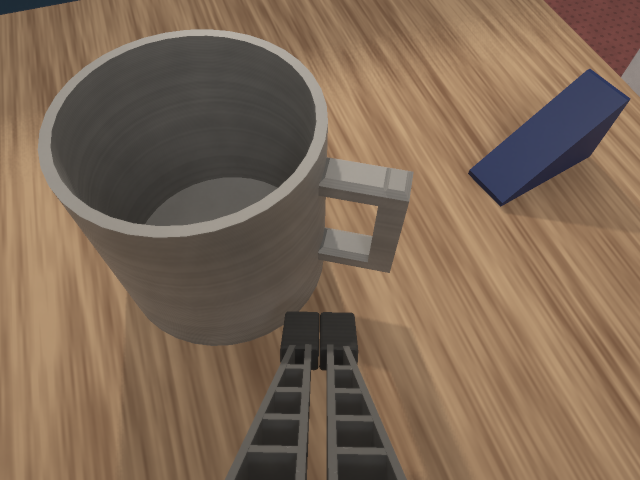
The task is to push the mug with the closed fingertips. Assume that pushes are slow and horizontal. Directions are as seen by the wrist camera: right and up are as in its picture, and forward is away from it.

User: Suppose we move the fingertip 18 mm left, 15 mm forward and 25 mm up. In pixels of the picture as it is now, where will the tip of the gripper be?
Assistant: (269, 245)

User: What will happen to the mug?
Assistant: It slides along with almost no turn.

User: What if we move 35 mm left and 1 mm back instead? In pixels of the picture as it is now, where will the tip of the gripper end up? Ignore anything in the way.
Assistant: (209, 322)

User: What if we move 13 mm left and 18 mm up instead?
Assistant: (279, 267)

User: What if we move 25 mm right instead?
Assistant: (397, 322)
